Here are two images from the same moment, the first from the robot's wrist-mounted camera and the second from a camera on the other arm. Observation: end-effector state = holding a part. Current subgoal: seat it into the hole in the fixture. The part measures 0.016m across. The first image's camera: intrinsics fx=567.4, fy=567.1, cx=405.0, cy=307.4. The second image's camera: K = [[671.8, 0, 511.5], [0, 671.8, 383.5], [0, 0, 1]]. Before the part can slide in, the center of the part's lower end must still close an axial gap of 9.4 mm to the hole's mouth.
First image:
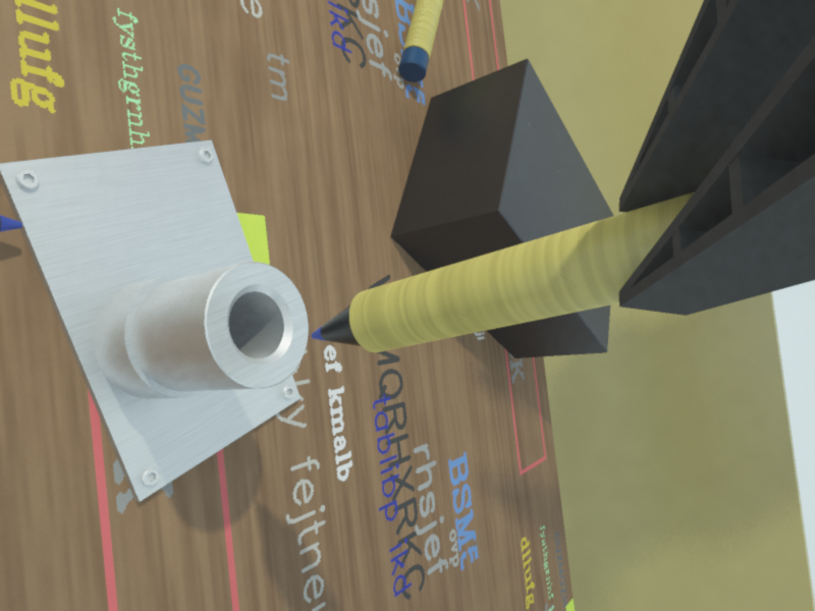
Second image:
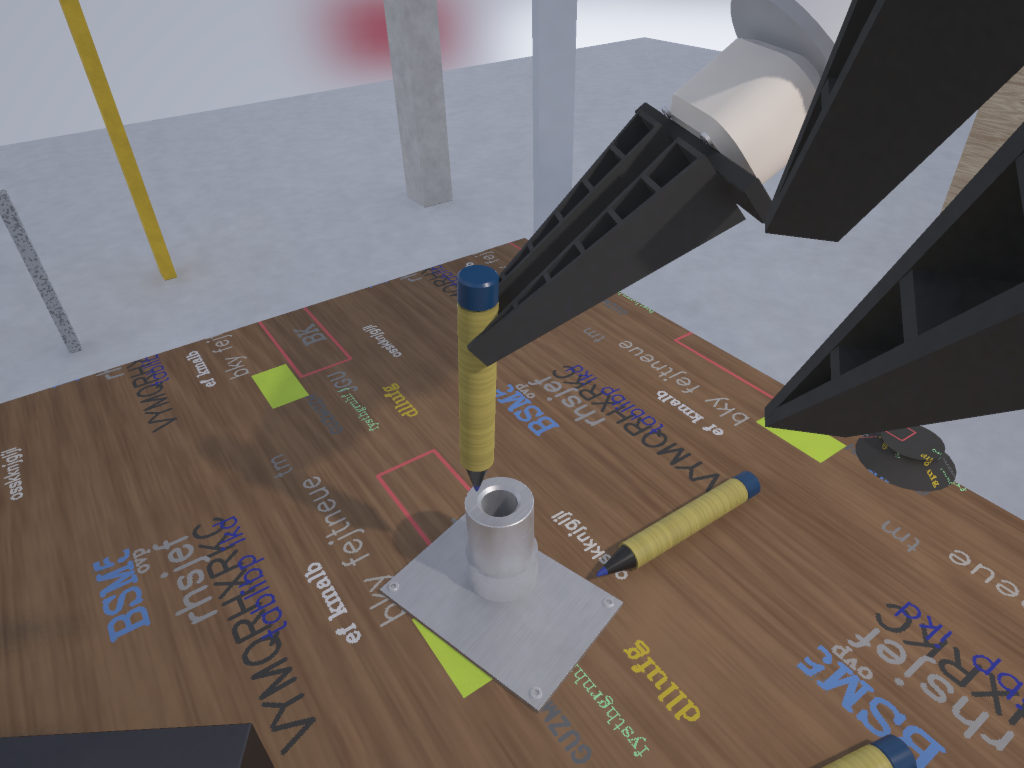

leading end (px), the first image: (313, 336)
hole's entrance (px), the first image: (261, 324)
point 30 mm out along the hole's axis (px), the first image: (340, 312)
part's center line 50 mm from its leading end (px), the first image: (462, 298)
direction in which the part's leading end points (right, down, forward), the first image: [-0.77, 0.20, 0.61]
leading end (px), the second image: (476, 490)
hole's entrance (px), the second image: (499, 500)
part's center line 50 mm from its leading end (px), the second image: (477, 415)
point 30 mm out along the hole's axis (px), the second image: (496, 456)
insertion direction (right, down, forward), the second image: [0.03, 0.81, 0.59]
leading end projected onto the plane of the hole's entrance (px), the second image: (477, 503)
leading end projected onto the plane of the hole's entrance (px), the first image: (290, 338)
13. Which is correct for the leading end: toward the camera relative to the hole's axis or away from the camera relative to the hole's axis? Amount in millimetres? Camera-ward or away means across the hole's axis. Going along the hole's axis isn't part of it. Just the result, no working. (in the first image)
away, 10 mm
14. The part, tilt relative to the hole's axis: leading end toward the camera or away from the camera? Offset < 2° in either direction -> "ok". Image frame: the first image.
ok
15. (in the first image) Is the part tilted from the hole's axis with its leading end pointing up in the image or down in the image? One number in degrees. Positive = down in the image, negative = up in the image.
5.1
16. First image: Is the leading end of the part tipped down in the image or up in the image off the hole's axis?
down
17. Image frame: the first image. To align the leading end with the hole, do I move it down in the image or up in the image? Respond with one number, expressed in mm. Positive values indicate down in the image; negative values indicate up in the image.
-5
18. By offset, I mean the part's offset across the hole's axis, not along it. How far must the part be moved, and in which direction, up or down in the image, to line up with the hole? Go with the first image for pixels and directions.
5 mm up
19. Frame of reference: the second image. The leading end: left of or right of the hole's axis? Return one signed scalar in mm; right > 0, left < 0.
-11
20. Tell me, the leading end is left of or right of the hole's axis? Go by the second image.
left
